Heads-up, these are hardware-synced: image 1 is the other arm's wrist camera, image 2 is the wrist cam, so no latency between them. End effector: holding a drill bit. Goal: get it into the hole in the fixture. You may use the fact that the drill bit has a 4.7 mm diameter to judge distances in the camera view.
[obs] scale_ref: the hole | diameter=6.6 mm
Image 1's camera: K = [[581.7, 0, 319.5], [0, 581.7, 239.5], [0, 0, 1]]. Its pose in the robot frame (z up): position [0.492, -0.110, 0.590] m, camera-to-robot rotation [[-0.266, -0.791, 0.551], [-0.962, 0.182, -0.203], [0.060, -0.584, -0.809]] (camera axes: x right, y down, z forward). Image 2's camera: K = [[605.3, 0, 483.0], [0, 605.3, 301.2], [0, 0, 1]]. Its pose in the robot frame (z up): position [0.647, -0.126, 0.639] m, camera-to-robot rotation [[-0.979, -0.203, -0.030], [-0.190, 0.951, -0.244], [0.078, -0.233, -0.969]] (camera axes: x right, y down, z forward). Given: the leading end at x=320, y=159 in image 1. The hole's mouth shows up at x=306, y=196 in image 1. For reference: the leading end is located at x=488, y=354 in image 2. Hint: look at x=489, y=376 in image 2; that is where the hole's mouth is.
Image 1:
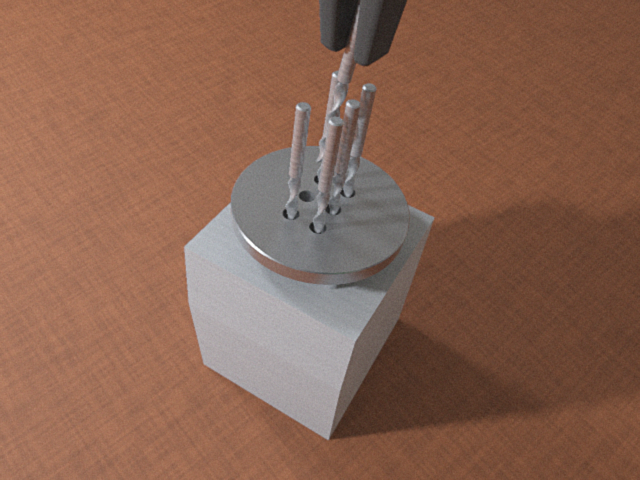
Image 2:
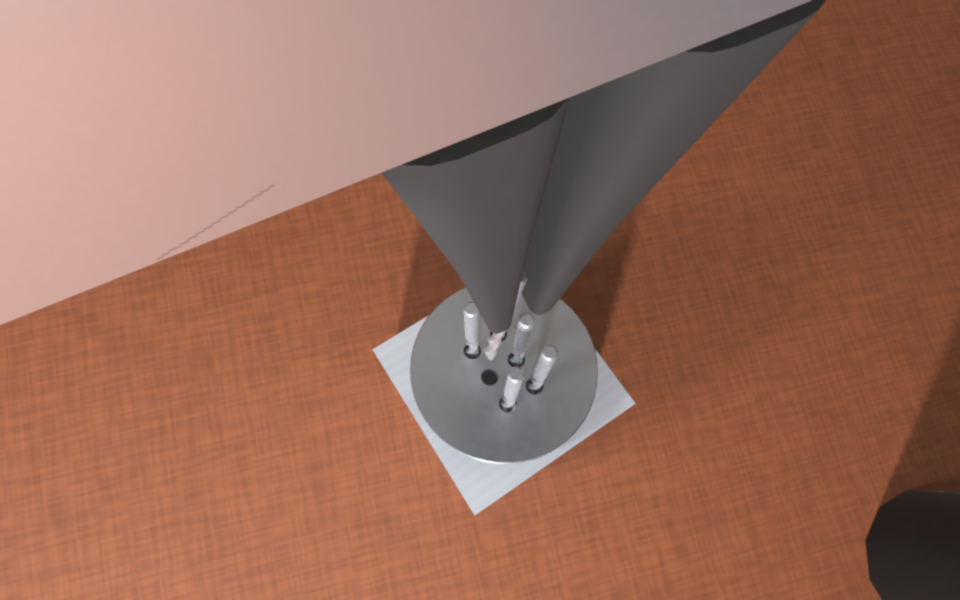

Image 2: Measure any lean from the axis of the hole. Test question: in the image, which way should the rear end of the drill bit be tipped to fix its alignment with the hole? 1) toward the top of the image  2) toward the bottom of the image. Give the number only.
2
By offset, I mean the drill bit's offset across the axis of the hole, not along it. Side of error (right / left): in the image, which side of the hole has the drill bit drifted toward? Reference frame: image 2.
Left
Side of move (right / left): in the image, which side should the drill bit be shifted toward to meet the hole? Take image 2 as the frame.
Right
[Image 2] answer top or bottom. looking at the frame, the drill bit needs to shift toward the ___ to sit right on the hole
bottom
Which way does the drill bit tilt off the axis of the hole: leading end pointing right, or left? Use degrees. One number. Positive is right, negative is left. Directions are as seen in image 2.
-5
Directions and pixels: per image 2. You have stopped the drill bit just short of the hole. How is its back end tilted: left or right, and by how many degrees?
Right, 5°
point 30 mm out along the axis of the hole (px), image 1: x=315, y=135
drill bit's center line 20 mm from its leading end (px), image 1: x=332, y=118
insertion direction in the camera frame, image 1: [-0.12, 0.66, 0.74]
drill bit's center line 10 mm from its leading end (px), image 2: x=492, y=345
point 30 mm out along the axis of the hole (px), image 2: x=491, y=356
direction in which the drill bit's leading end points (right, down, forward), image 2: [-0.10, 0.38, 0.92]
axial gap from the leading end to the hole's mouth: 17.3 mm
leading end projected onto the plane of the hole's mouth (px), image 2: x=487, y=365
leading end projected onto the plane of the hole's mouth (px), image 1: x=315, y=192
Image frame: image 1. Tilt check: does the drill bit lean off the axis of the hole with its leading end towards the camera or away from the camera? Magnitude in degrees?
away, 3 degrees
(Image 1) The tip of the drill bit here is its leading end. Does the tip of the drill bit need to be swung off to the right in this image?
Yes.
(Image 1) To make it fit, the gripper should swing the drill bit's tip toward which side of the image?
Right
